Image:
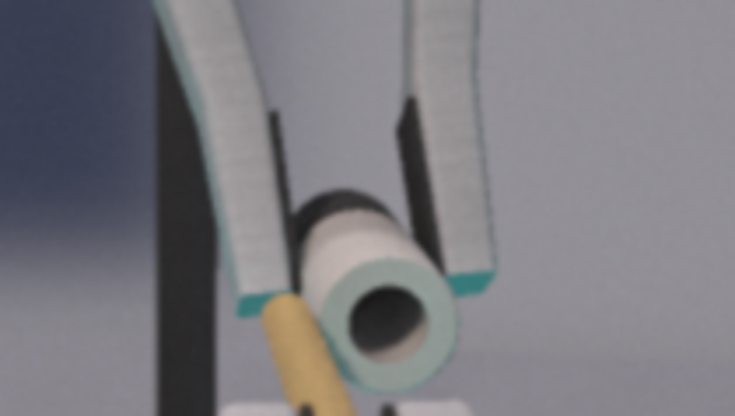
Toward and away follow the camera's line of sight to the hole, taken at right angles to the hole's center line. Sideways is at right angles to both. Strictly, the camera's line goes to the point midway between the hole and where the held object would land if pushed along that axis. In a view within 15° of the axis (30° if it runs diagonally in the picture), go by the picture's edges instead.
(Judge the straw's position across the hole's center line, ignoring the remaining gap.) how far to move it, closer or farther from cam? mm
farther, 7 mm
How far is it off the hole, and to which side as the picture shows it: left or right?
11 mm to the left
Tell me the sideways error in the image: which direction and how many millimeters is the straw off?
Left, 11 mm
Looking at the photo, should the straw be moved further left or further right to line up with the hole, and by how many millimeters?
Further right, 11 mm
